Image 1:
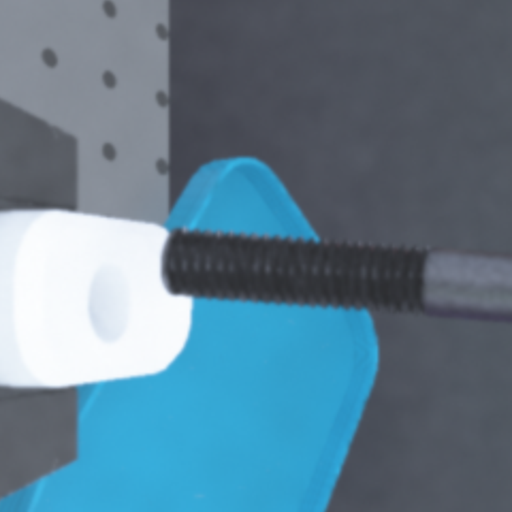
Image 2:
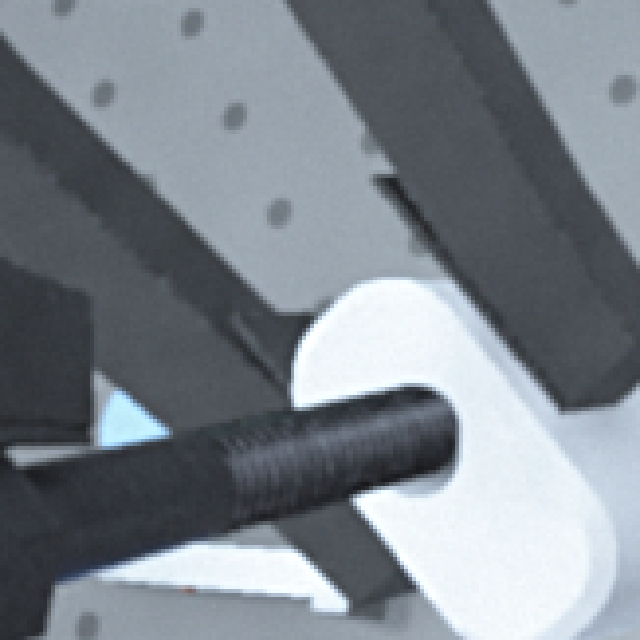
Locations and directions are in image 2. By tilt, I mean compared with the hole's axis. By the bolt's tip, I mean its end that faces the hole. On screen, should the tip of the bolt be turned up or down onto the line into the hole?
down
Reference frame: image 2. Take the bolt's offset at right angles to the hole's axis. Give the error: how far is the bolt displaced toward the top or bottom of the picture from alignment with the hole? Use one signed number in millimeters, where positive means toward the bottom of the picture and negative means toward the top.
-1.3 mm
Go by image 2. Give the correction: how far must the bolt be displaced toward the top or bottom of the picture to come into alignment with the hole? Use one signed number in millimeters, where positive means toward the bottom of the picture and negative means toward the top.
+1.3 mm
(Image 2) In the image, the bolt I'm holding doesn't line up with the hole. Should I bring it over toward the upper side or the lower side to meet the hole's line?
lower
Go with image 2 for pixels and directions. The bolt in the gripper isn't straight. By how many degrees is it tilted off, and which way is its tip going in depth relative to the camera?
2°, tip toward the camera
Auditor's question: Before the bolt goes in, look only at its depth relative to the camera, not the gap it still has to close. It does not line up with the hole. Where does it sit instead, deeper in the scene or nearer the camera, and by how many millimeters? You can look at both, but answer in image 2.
Nearer the camera, 4.7 mm
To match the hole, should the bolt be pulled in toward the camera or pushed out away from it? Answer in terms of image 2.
Pushed out
